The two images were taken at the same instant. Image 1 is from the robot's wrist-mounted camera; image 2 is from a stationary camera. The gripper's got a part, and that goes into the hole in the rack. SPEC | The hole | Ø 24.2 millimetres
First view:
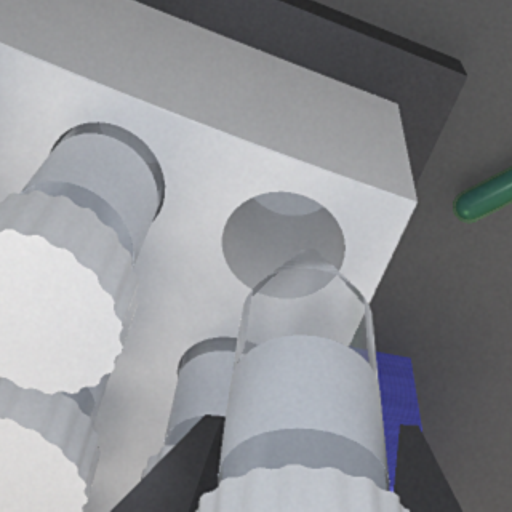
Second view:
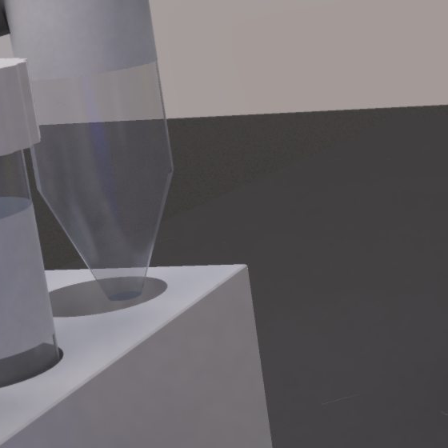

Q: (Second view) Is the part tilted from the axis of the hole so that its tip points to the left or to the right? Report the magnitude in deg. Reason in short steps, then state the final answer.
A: Tip at x=124, y=296
30 mm back along its center line: x=96, y=121
If it were straight, that would be at x=96, y=121
The difference has a component of 0.0 px to the right
At about 6.12 px/mm, that's 0.0 / 6.12 = 0.0 mm
Its tail end leans asin(0.0 / 30) = 0° that way
Answer: 0°
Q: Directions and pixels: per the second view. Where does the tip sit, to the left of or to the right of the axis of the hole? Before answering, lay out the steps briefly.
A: Tip at x=124, y=296, hole at x=98, y=295
Gap along the axis ≈ 0.2 mm
Pushed straight in, it lands at x=125, y=296
Its miss has a component of 26.4 px to the right
Scale that way ≈ 5.89 px/mm
Offset = 26.4 / 5.89 = 4.5 mm
Answer: right
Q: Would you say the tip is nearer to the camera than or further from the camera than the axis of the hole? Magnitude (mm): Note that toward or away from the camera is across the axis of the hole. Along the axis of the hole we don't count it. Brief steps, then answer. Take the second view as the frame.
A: The second view: tip at x=124, y=296, hole at x=98, y=295
The first view: tip at x=309, y=260, hole at x=283, y=247
Let g be the gap along the axis, d the offset away from the second view's camera, and s the offset to the right in the second view
s ≈ 4.5 mm
In the second view it looks -0.8 mm out along the axis: 0.97 g + 0.24 d = -0.8
In the first view it looks 2.0 mm out along the axis: 0.52 g - 0.82 d - 0.24 s = 2.0
Solving: g = 0.1 mm, d = -3.7 mm
Answer: nearer, 3.7 mm
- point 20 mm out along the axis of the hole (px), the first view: x=277, y=307
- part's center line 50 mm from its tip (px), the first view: x=304, y=445
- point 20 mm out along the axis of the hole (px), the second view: x=79, y=182
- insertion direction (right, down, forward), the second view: [0.12, 0.96, 0.26]
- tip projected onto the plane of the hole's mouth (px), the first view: x=309, y=260
